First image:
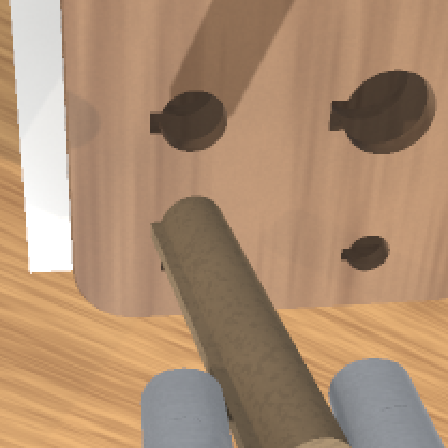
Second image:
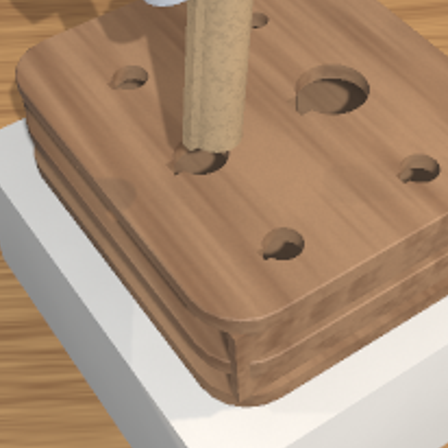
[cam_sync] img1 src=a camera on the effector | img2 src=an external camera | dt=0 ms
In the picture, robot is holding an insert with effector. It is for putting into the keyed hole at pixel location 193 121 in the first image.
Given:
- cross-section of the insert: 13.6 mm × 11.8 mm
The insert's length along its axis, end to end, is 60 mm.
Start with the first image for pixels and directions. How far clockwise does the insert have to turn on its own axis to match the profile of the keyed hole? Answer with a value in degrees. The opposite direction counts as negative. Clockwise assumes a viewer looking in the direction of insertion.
+2.2

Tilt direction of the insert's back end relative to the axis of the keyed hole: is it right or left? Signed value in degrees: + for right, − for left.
+6.9

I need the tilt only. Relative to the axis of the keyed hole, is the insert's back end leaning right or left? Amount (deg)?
Right, 6.9 degrees

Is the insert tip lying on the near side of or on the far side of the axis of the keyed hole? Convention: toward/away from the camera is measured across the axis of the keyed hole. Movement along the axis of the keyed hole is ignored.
Far side
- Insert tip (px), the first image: [191, 223]
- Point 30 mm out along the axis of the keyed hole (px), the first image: [219, 204]
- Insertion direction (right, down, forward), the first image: [-0.09, -0.50, 0.86]
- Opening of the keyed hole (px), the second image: [201, 154]
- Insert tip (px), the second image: [215, 134]
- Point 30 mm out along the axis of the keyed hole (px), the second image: [192, 58]
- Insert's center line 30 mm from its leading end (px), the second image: [222, 21]
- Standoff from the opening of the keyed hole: 18 mm
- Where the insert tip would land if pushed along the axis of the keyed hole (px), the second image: [219, 189]
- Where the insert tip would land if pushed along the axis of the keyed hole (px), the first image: [179, 175]

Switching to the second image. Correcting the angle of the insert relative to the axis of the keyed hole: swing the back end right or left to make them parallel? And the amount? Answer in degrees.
Left, 5.9 degrees

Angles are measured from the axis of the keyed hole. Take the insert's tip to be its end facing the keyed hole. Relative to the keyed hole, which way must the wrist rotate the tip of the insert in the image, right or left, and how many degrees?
Right, 5.9 degrees
